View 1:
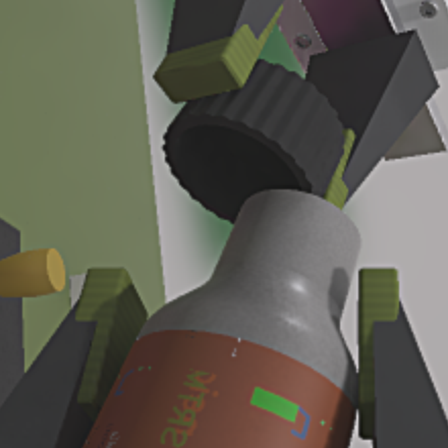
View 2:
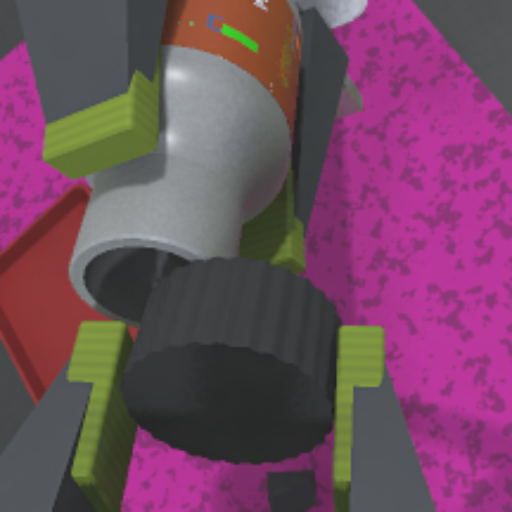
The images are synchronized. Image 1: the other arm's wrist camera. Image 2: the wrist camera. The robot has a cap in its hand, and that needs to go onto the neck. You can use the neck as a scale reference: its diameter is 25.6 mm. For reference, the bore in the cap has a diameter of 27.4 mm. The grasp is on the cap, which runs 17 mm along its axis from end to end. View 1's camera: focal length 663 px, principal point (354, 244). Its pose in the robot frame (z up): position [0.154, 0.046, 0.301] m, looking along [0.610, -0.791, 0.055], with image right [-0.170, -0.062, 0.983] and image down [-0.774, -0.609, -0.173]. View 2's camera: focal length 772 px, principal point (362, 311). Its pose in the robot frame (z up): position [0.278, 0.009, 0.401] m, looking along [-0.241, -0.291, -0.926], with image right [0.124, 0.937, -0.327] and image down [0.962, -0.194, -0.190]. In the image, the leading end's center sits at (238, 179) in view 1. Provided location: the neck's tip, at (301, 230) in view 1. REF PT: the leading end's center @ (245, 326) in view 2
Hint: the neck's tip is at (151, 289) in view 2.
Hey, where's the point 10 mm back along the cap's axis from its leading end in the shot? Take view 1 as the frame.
(259, 144)

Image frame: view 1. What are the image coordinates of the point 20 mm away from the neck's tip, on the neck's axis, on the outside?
(325, 161)

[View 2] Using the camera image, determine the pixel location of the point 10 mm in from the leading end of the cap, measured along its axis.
(235, 374)

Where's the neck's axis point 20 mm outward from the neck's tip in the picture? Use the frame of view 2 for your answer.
(127, 397)

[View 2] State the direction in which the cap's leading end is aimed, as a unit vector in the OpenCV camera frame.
[0.06, -0.75, 0.66]

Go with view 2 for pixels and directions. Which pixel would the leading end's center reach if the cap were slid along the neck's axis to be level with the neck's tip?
(247, 316)

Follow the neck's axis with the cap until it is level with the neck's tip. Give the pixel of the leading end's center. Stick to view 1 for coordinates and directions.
(234, 186)

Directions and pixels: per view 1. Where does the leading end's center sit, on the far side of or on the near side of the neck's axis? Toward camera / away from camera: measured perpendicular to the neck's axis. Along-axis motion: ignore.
near side

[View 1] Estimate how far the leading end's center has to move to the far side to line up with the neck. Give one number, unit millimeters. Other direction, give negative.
5.4

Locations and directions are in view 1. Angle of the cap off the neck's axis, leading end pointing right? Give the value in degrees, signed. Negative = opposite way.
-6

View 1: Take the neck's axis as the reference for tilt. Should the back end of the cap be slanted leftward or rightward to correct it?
It should be slanted leftward.

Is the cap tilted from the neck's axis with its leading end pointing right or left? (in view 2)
right

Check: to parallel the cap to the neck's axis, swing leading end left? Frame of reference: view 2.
yes
